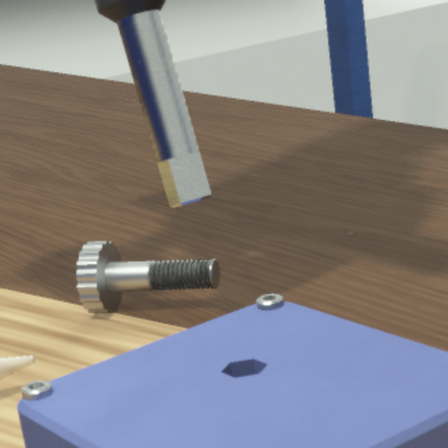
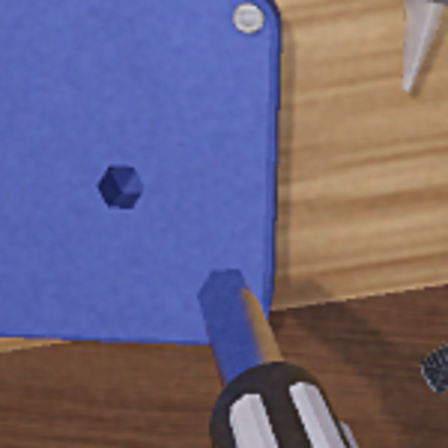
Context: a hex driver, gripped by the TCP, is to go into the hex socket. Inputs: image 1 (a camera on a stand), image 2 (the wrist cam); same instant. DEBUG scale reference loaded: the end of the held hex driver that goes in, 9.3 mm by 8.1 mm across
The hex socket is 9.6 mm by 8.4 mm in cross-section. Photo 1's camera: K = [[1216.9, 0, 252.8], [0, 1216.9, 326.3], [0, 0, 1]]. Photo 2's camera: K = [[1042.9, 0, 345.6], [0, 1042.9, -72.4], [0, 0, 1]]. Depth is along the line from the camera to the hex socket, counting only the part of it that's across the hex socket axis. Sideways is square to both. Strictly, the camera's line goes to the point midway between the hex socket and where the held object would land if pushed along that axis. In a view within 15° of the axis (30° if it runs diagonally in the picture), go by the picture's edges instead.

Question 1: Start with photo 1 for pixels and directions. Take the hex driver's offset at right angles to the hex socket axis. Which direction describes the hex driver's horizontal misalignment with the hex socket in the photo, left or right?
Left
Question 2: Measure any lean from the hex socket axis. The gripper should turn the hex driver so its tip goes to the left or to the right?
So the tip goes to the left.
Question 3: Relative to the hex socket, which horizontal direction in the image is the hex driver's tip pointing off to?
Right
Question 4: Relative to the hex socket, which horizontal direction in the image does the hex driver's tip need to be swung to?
Left
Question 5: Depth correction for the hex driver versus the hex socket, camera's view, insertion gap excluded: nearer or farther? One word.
nearer
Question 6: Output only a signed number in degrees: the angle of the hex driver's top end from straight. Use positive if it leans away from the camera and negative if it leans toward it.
14
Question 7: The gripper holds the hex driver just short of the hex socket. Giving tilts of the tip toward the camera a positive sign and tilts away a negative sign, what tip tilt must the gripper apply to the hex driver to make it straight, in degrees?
-14°
